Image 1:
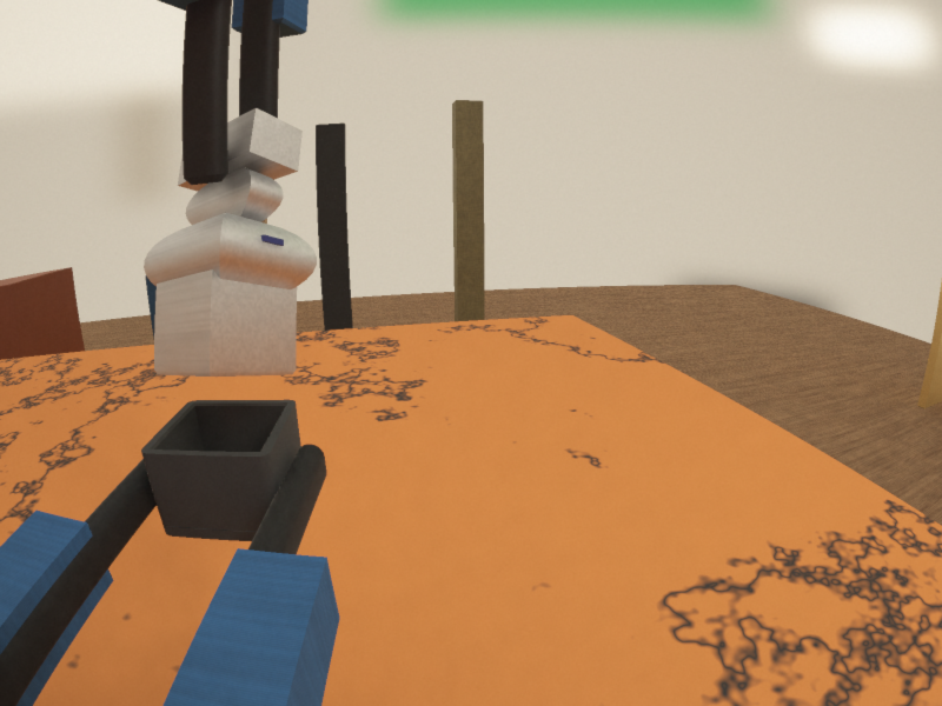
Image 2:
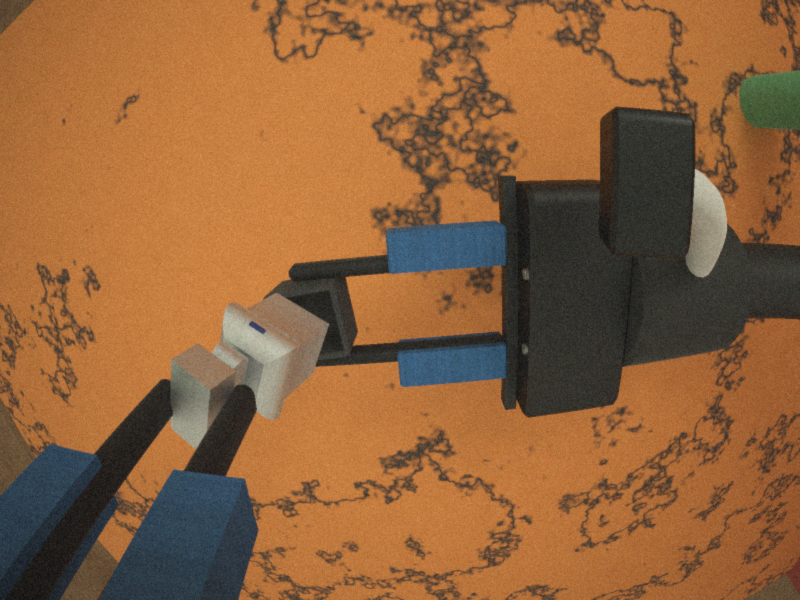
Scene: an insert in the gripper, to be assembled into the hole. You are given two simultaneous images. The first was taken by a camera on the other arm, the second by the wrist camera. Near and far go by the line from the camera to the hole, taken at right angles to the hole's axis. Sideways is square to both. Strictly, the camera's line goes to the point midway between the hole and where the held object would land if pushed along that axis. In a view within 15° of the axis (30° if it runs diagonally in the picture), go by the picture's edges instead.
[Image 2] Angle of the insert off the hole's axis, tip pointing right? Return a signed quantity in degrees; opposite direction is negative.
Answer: 18
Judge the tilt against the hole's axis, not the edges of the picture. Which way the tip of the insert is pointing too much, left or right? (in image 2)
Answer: It points too much to the right.
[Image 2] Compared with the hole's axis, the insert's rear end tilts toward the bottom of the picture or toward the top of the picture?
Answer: Down
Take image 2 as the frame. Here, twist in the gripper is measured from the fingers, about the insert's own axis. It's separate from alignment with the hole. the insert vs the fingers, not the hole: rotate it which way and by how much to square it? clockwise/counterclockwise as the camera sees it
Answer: counterclockwise, 21°
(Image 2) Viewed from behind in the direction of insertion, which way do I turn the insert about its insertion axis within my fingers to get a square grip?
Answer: Anticlockwise
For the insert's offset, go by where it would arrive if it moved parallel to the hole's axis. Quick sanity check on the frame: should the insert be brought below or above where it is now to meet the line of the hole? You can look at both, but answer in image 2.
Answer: Below
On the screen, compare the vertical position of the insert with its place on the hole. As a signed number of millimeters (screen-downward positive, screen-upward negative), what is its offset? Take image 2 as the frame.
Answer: -3 mm
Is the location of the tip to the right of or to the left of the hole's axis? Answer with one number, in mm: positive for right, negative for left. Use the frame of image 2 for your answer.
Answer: 0
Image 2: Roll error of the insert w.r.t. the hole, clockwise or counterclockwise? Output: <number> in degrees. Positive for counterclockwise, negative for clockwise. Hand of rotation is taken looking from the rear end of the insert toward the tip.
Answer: -33
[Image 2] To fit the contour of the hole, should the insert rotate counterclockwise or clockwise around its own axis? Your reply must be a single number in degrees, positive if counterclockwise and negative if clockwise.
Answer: 33
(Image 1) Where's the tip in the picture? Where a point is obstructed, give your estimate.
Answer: (223, 374)
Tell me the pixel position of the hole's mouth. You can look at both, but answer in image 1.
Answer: (222, 424)
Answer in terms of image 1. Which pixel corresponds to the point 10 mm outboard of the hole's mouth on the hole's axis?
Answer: (216, 387)
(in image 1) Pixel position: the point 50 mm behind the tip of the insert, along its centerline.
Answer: (234, 178)
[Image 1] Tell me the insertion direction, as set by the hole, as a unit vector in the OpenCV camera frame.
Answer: [-0.02, 0.96, 0.28]
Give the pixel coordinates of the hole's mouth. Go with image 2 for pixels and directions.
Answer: (306, 326)
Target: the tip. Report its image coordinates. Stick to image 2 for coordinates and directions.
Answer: (296, 332)
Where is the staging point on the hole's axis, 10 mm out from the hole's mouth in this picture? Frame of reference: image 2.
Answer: (299, 335)
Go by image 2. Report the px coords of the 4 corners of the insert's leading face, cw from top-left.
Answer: (278, 293), (328, 323), (313, 370), (267, 340)
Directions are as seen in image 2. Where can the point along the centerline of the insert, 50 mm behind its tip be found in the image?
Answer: (212, 393)
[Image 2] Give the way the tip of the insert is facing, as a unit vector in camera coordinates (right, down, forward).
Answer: [0.35, -0.33, 0.88]
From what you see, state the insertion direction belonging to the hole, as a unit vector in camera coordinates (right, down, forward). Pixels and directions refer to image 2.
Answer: [0.06, -0.32, 0.95]
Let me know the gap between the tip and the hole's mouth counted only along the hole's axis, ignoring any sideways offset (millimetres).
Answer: 13 mm
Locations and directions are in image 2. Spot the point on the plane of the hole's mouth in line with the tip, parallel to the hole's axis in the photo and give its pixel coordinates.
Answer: (304, 321)
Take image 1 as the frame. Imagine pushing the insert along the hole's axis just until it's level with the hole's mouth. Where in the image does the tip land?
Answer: (231, 424)
